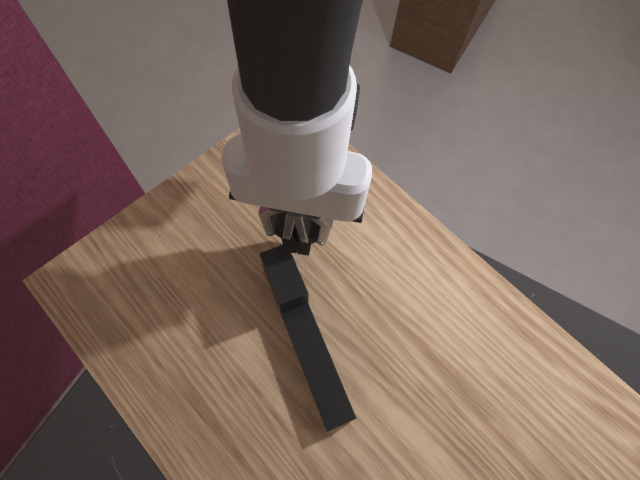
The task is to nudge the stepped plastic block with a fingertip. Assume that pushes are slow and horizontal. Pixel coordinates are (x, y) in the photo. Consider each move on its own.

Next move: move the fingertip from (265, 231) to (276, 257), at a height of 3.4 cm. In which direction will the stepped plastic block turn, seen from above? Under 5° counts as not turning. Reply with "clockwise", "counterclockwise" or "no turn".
no turn

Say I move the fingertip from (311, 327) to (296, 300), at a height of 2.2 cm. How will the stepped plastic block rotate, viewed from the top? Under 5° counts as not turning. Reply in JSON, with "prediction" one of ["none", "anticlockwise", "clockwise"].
{"prediction": "none"}

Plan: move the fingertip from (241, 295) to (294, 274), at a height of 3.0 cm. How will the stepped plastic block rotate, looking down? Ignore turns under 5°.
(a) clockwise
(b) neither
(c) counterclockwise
a

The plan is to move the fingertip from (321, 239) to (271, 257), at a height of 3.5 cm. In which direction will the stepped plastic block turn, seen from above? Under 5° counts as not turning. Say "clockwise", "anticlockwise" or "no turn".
anticlockwise

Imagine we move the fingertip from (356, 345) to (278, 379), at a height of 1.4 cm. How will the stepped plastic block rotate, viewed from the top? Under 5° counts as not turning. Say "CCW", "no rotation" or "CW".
CW

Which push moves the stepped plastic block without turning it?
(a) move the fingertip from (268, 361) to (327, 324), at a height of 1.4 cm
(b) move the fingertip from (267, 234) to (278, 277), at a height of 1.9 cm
(b)
